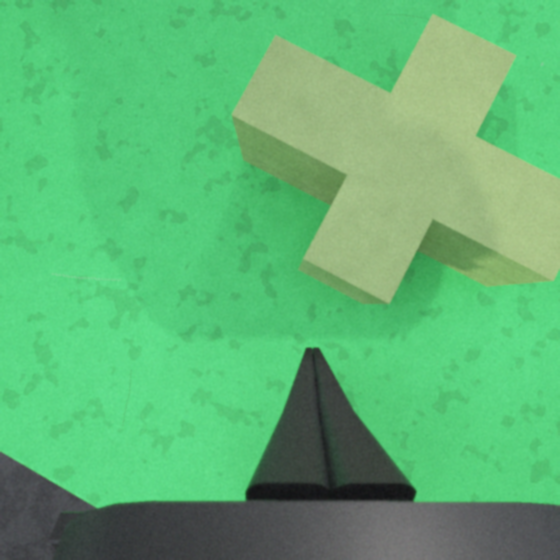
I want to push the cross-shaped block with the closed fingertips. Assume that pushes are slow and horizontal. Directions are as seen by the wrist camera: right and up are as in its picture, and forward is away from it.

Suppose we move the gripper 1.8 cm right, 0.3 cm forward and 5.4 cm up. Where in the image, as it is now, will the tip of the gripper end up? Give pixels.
(366, 187)

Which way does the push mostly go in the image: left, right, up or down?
up

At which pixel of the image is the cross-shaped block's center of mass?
(393, 175)

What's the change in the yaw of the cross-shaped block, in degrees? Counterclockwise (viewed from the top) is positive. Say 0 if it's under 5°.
-9

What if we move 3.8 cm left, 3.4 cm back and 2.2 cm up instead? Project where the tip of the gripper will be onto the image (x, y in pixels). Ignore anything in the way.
(162, 287)
